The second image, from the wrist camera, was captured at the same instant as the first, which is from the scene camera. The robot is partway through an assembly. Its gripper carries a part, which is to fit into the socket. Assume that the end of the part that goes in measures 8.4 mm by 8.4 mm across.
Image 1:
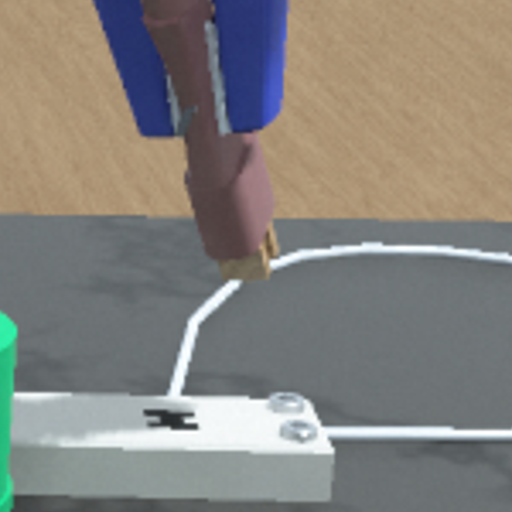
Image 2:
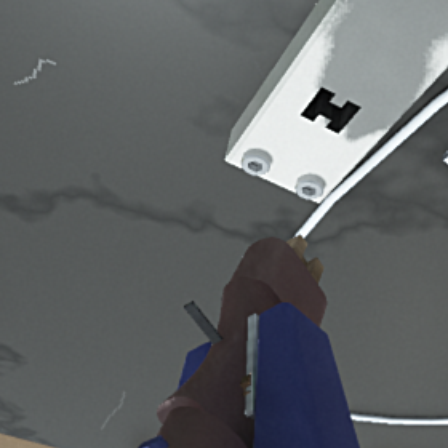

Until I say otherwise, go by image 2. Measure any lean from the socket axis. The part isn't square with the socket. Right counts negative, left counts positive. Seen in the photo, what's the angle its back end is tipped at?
7.2°

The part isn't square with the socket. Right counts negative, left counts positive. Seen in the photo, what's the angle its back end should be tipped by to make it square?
-7.2°

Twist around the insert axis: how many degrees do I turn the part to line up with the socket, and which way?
23.0°, counterclockwise

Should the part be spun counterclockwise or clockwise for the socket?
Counterclockwise

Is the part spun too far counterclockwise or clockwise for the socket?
Clockwise

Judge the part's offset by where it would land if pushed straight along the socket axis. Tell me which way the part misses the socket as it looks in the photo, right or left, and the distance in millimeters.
Left, 2.2 millimeters

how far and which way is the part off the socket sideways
2.2 mm left

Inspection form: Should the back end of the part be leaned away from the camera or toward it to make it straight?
The back end should be leaned 25.0° away from the camera.

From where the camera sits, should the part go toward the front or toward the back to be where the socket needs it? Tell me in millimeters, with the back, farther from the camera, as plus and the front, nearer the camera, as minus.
-12.5 mm

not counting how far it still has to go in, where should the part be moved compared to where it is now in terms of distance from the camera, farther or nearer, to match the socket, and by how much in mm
nearer, 12.5 mm

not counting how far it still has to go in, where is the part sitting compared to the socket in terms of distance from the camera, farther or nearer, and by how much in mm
farther, 12.5 mm
